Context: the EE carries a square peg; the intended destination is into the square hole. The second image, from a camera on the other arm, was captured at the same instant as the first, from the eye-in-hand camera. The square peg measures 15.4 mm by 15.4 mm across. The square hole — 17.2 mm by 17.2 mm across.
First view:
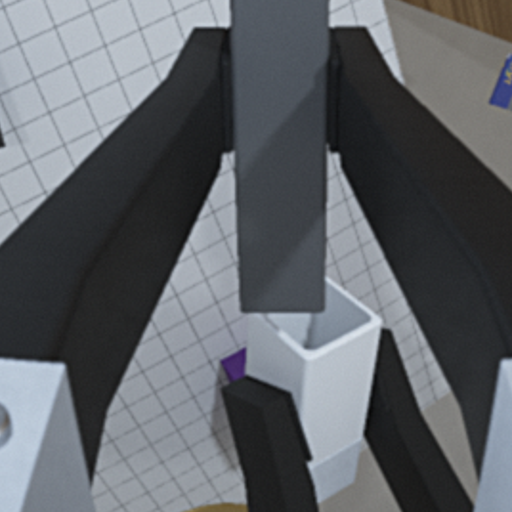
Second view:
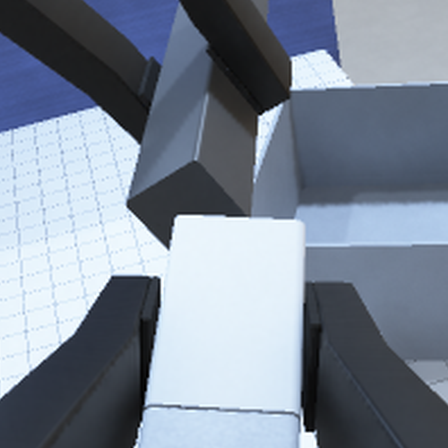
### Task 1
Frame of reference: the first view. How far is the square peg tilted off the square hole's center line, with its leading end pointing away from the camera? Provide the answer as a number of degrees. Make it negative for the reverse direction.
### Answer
-3.7
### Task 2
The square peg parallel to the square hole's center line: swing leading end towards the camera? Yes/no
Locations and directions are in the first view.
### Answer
No
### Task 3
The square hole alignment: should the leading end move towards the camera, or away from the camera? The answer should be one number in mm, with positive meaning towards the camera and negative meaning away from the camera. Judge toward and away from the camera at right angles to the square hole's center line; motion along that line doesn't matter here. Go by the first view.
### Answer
-6
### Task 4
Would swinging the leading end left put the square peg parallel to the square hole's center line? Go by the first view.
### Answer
Yes
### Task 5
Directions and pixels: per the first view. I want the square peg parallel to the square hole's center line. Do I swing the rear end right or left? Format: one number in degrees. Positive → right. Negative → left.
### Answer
3.9
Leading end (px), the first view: [282, 288]
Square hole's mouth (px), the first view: [315, 312]
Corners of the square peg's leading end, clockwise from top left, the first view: [242, 266], [321, 265], [325, 313], [239, 313]
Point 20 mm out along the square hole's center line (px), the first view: [322, 233]
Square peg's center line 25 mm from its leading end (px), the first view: [280, 173]
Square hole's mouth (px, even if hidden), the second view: [239, 263]
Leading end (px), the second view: [188, 213]
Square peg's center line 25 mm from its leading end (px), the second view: [201, 134]
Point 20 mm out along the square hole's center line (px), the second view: [247, 181]
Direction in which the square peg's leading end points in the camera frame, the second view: [-0.03, 0.57, -0.82]
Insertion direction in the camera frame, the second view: [-0.04, 0.64, -0.77]
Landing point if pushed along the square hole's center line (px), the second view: [180, 259]
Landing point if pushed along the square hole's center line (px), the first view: [279, 330]
